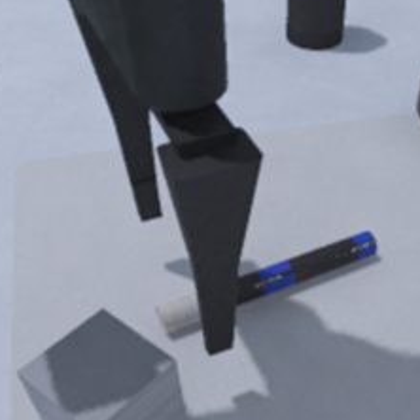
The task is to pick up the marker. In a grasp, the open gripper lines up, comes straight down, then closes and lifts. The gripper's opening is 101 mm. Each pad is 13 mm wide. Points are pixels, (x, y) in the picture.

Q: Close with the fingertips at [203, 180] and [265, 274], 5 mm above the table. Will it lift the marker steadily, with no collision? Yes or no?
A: No
